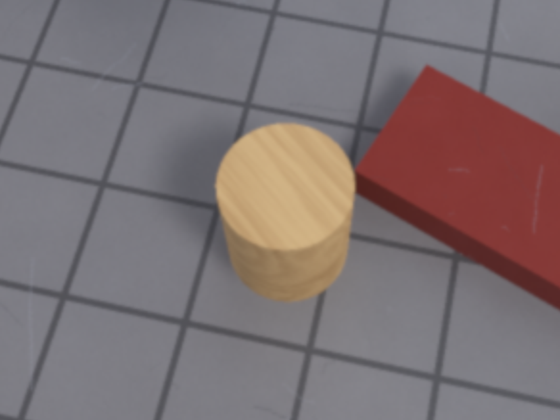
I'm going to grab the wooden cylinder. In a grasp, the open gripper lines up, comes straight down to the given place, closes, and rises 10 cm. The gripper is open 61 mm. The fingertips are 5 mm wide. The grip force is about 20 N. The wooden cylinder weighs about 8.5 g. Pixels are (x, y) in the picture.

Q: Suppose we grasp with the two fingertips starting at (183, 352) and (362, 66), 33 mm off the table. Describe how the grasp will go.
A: The fingers miss it, and close on air.
